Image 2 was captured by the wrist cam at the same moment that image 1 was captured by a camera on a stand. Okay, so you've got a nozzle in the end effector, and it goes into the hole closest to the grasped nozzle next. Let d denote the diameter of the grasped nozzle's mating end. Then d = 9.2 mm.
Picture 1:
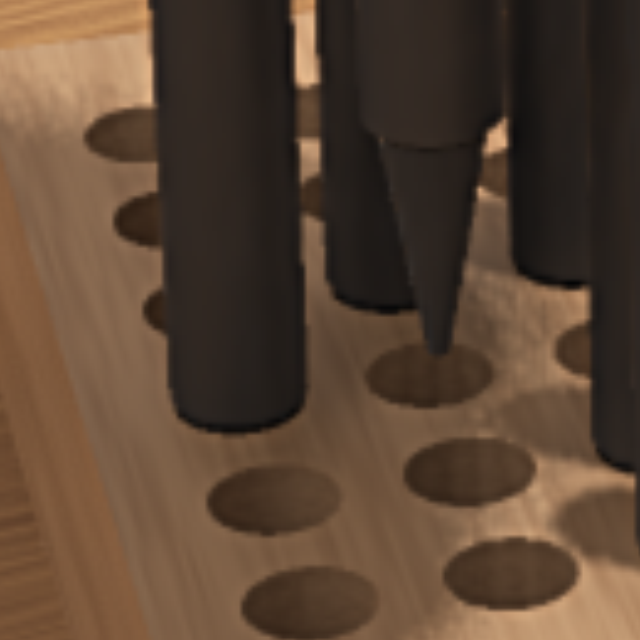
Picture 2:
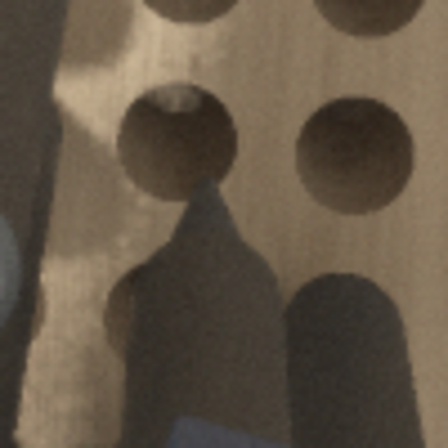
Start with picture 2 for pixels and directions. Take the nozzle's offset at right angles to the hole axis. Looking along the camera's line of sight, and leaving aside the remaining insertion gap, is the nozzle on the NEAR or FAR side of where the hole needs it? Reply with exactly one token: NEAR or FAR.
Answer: NEAR

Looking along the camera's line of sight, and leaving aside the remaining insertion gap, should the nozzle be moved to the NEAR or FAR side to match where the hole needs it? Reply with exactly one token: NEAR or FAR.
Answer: FAR
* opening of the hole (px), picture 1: (469, 471)
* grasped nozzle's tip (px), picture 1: (438, 350)
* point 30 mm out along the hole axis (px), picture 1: (460, 154)
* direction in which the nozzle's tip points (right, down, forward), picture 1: [-0.04, 0.90, 0.44]
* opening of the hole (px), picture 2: (177, 142)
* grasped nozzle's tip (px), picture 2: (206, 187)
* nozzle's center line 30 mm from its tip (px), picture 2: (206, 356)
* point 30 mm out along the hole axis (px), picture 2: (172, 295)
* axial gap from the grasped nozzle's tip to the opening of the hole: 13 mm
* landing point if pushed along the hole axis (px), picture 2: (206, 128)
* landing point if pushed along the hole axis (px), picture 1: (442, 485)

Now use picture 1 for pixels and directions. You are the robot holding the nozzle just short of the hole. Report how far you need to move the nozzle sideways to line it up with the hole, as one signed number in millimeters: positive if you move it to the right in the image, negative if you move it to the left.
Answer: +2 mm

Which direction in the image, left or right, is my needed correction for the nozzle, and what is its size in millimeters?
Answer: Right, 2 mm

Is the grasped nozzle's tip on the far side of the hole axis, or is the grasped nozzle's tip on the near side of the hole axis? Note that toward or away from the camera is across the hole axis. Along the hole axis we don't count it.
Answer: near side

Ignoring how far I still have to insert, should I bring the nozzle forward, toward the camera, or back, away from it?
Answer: I should bring it back.
